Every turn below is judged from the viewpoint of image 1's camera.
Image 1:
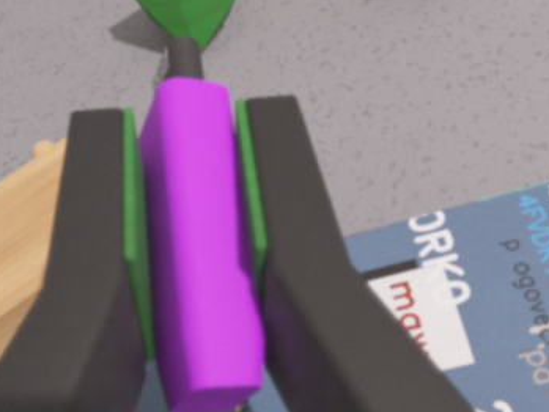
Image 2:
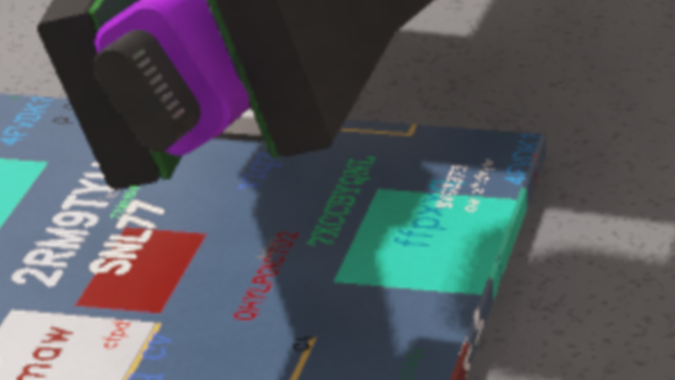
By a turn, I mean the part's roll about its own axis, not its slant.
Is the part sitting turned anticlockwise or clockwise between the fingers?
clockwise
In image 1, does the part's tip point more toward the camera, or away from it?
away
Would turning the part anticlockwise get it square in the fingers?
yes
